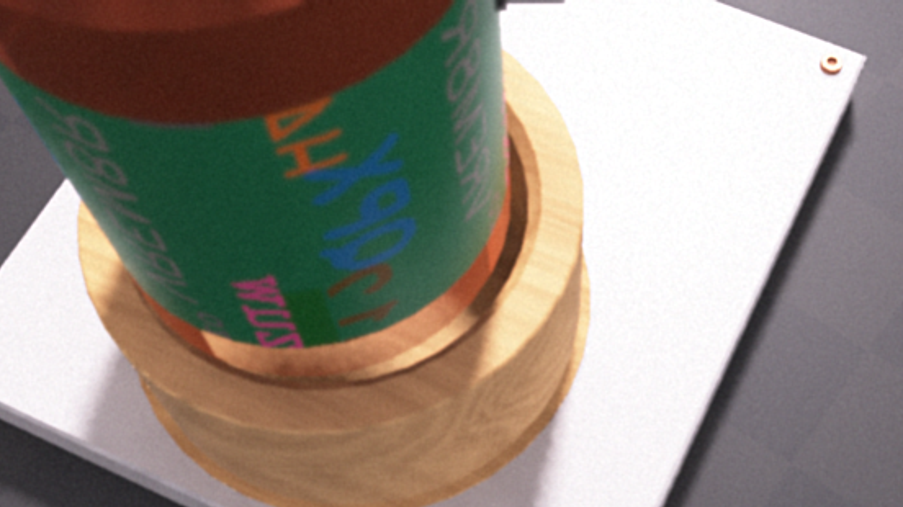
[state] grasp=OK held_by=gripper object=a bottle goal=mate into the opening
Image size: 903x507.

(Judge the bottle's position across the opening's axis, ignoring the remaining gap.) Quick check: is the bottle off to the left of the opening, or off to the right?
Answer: It's off to the left.
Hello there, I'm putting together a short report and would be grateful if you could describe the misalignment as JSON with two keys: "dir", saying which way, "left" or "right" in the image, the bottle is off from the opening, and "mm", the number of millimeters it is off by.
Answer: {"dir": "left", "mm": 2}
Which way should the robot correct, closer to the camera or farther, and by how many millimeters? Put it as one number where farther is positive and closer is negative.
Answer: +5 mm
